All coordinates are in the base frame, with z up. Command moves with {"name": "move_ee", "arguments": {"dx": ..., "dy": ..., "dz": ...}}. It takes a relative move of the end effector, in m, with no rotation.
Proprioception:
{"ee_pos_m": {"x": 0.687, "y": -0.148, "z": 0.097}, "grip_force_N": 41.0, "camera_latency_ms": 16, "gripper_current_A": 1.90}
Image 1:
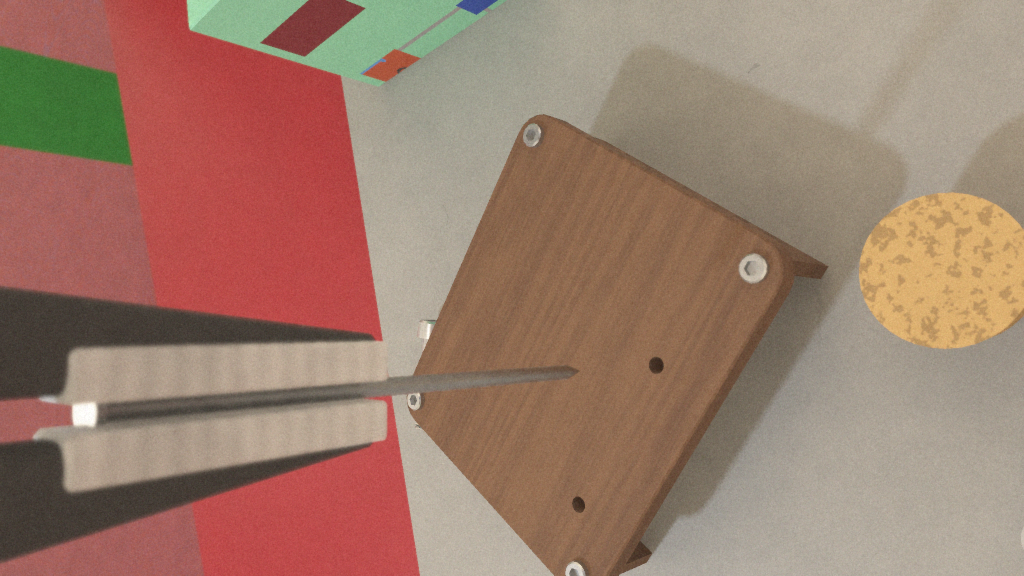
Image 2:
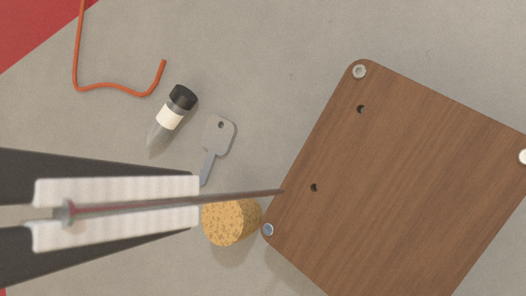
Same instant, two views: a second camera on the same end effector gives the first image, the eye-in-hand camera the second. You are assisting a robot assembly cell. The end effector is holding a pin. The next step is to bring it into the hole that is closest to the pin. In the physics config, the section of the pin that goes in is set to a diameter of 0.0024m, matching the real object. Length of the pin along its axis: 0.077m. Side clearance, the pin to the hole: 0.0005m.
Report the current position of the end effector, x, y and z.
{"x": 0.687, "y": -0.148, "z": 0.097}

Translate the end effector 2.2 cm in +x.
{"name": "move_ee", "arguments": {"dx": 0.022, "dy": 0.000, "dz": 0.000}}
